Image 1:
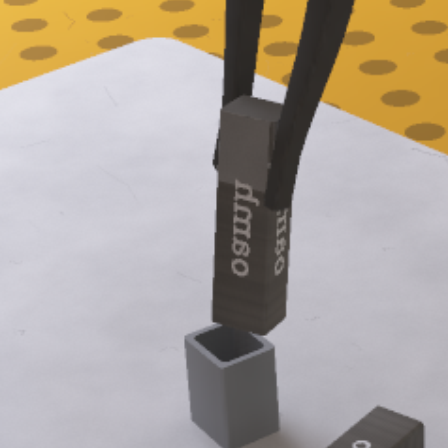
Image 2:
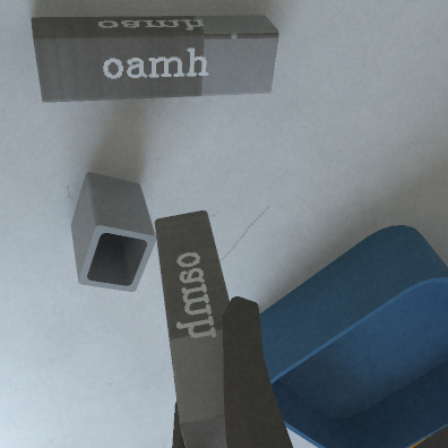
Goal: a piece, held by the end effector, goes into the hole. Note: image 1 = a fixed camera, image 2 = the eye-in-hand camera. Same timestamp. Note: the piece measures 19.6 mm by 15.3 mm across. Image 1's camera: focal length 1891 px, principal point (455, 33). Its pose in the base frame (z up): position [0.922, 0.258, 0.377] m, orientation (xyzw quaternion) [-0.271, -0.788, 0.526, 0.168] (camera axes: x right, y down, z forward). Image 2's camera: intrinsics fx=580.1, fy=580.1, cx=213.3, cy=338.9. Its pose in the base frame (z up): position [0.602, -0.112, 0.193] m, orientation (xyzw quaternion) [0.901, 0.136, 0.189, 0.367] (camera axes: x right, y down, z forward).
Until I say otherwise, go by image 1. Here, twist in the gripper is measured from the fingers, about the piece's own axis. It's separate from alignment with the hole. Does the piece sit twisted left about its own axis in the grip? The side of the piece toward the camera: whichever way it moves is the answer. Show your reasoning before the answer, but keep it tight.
Across its leading end, its midline runs from (221, 311) to (275, 326)
Square in the fingers, that would run from (232, 306) to (264, 332)
So it's rolled about 30° right
So: No
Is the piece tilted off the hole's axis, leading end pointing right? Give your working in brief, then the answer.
Leading end at (248, 319)
50 mm back along its center line: (255, 175)
If it were straight, that would be at (238, 179)
The difference has a component of 17.5 px right
At about 3.27 px/mm, that's 17.5 / 3.27 = 5.4 mm
Its rear end leans asin(5.4 / 50) = 6° that way, so its leading end points left
So: No
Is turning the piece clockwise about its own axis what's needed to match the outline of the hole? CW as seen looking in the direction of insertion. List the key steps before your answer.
Across its leading end, its midline runs from (221, 311) to (275, 326)
Matched to the hole, that would run from (232, 306) to (264, 332)
So it's rolled about 30° counterclockwise
So: Yes
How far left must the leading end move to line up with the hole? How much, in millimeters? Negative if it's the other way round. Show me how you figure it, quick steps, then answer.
Leading end at (248, 319), hole at (229, 341)
Gap along the axis ≈ 26.4 mm
Pushed straight in, it lands at (253, 389)
Its miss has a component of 21.1 px right
Scale that way ≈ 3.05 px/mm
Offset = 21.1 / 3.05 = 6.9 mm
So: +6.9
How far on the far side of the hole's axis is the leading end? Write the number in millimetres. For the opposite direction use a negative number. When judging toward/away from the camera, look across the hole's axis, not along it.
-30.2
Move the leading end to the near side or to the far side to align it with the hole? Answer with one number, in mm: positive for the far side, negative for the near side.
+30.2
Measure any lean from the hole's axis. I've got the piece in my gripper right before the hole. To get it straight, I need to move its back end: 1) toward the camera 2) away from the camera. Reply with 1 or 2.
1
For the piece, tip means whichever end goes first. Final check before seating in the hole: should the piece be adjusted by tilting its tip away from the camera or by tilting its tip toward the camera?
It should be adjusted by tilting its tip 3° away from the camera.
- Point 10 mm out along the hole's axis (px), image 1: (227, 316)
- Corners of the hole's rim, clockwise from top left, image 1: (191, 337), (234, 320), (266, 346), (223, 363)
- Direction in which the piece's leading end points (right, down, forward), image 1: [-0.08, 0.94, 0.33]
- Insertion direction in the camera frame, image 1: [0.02, 0.92, 0.39]
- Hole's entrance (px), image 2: (116, 260)
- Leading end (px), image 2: (185, 242)
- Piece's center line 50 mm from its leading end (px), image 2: (208, 365)
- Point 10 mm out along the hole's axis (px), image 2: (120, 279)
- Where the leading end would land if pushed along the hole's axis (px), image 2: (168, 193)
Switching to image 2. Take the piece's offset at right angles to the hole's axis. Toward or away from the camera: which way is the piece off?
Toward the camera
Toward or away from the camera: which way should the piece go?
Away from the camera
